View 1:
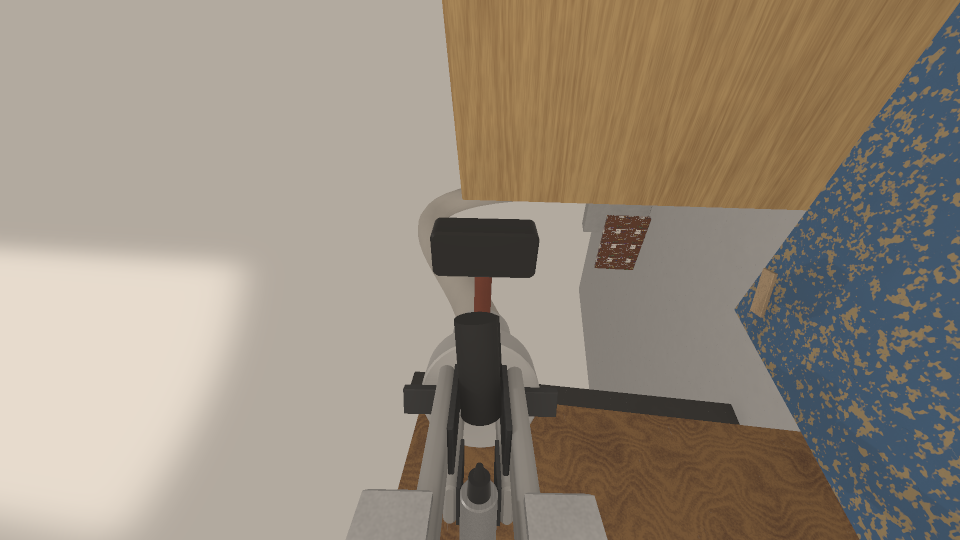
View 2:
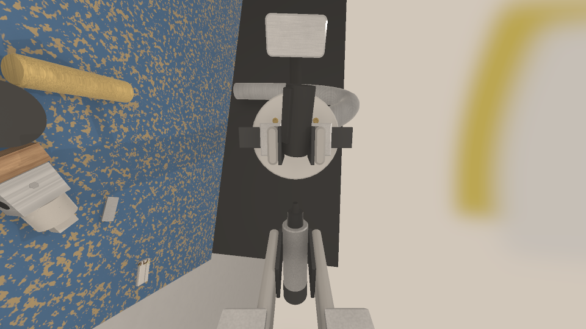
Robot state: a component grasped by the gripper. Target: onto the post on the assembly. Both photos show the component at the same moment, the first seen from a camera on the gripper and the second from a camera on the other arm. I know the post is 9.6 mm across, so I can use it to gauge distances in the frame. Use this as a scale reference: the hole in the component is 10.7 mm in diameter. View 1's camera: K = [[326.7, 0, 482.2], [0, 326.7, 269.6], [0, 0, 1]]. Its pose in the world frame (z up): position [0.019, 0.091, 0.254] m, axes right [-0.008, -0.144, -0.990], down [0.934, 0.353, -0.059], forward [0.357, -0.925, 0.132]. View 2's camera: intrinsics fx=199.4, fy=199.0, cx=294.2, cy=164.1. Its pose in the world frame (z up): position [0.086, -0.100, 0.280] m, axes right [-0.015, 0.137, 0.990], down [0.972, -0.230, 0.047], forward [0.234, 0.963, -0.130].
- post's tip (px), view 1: (479, 465)
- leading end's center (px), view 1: (481, 413)
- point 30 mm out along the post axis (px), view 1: (481, 399)
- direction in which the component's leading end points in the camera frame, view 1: [0.06, 0.99, 0.16]
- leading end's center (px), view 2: (295, 152)
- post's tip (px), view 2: (295, 202)
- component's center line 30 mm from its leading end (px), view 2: (300, 93)
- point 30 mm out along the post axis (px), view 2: (295, 150)
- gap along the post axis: 28.0 mm
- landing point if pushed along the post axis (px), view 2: (295, 199)
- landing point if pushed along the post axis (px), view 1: (479, 476)
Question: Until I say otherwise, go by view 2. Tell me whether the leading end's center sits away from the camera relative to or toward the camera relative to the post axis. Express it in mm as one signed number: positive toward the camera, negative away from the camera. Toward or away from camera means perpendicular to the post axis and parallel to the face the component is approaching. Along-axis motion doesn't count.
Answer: -4.4
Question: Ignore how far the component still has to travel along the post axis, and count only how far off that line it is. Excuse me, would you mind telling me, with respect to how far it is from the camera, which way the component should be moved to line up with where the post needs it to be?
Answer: Nearer the camera
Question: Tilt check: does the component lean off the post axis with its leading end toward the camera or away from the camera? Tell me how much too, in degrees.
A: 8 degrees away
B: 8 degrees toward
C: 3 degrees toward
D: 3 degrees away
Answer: A
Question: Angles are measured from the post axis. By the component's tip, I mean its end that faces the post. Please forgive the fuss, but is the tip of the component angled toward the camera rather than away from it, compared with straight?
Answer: No
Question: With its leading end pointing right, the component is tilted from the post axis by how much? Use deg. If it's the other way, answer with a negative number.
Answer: -5
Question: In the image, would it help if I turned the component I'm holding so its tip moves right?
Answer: Yes
